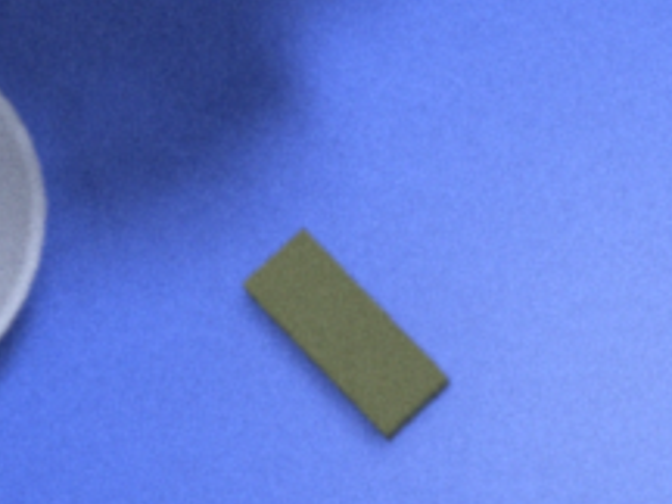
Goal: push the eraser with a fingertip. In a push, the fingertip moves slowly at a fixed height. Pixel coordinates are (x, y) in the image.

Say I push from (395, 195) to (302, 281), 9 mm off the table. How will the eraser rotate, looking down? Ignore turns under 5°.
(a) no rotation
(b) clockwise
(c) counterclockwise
c
